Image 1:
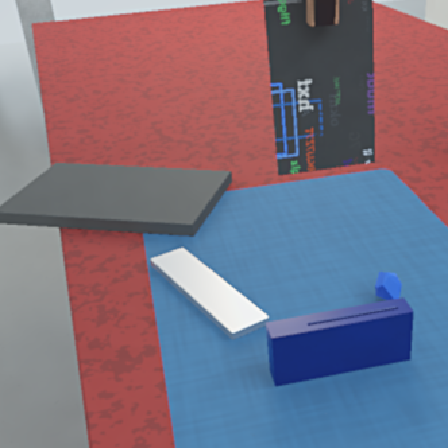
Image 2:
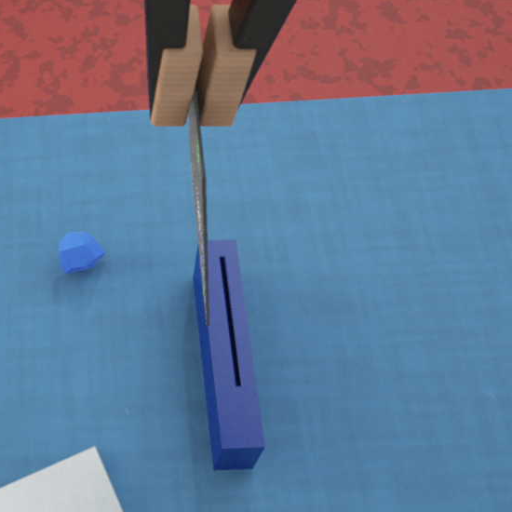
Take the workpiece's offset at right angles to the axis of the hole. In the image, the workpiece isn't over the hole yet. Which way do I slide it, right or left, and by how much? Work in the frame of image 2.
Right, 15.7 mm

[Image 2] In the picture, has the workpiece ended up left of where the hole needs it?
Yes

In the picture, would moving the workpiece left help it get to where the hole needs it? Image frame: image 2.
No

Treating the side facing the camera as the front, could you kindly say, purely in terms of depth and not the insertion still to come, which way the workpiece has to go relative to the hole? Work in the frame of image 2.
Toward the back

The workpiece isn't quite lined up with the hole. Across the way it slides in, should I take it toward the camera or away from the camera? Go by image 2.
away

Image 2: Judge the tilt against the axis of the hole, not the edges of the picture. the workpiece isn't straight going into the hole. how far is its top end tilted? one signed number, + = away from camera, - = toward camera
-2°

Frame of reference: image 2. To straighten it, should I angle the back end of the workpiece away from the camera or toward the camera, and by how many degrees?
Away from the camera, 2 degrees

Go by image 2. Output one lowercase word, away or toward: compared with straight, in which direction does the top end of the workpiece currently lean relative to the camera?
toward

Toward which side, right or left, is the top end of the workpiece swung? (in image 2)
left

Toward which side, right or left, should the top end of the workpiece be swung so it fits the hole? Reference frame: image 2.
right

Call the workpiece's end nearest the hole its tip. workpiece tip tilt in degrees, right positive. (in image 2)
5
